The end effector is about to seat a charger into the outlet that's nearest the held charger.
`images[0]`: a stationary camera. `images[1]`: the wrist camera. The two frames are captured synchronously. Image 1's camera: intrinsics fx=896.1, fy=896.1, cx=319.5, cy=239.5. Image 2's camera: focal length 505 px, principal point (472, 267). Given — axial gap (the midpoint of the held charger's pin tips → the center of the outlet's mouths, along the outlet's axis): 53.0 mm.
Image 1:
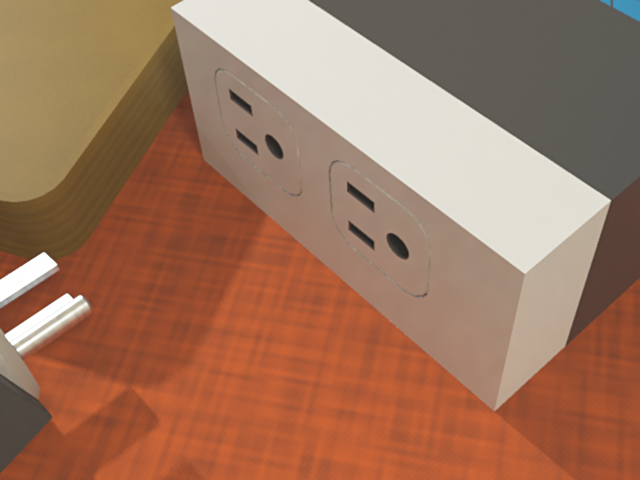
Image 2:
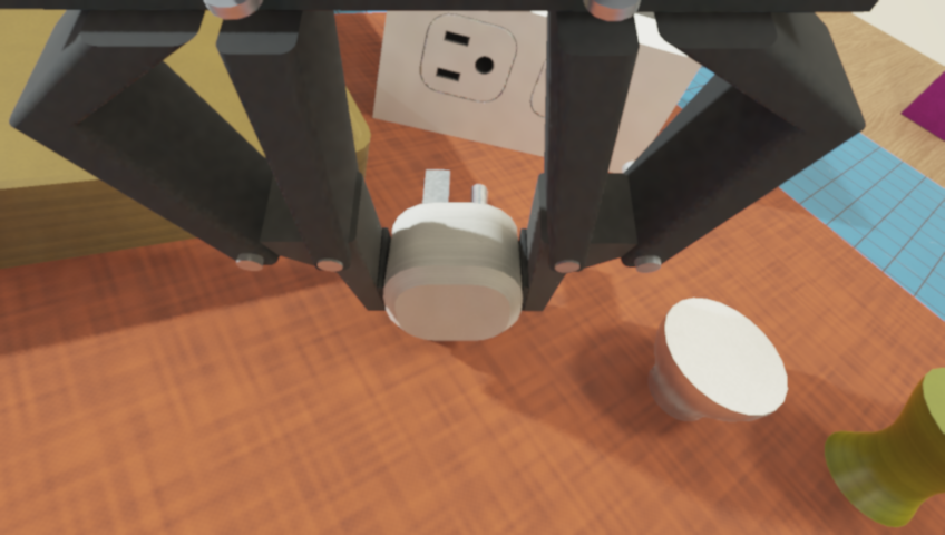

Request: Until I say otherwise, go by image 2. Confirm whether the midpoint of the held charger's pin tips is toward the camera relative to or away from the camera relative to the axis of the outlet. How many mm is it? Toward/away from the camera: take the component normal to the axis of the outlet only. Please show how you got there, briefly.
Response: Image 2: tip at (457, 189), outlet at (467, 61)
Image 1: tip at (75, 291), outlet at (257, 133)
Let g be the gap along the axis, d the offset away from image 2's camera, and s the offset to the right in image 2
s ≈ -1.7 mm
In image 2 it looks 33.3 mm out along the axis: 0.46 g + 0.89 d + 0.01 s = 33.3
In image 1 it looks 51.6 mm out along the axis: 0.92 g + 0.24 d - 0.31 s = 51.6
Solving: g = 52.9 mm, d = 10.1 mm
=> 10.1 mm away
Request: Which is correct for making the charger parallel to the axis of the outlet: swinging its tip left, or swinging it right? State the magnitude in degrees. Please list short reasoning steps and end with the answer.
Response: Tip at (457, 189)
30 mm back along its center line: (454, 272)
If it were straight, that would be at (454, 272)
The difference has a component of 0.0 px left
At about 4.15 px/mm, that's 0.0 / 4.15 = 0.0 mm
Its rear end leans asin(0.0 / 30) = 0° that way
=> 0 degrees
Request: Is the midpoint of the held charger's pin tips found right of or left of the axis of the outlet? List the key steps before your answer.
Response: Tip at (457, 189), outlet at (467, 61)
Gap along the axis ≈ 53.0 mm
Pushed straight in, it lands at (461, 88)
Its miss has a component of 4.9 px left
Scale that way ≈ 2.94 px/mm
Offset = 4.9 / 2.94 = 1.7 mm
=> left
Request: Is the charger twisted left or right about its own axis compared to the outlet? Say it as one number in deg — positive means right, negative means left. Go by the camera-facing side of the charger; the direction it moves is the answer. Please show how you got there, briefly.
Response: Across its tip, its midline runs from (428, 189) to (487, 189)
Matched to the outlet, that would run from (428, 183) to (485, 195)
So it's rolled about 15° left
=> -15
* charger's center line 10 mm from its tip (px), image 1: (35, 318)
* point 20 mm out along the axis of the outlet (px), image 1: (188, 178)
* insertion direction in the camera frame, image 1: [0.74, -0.55, 0.38]
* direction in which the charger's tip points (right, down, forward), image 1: [0.74, -0.55, 0.38]
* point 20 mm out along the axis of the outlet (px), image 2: (466, 93)
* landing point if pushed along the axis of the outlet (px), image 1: (263, 165)
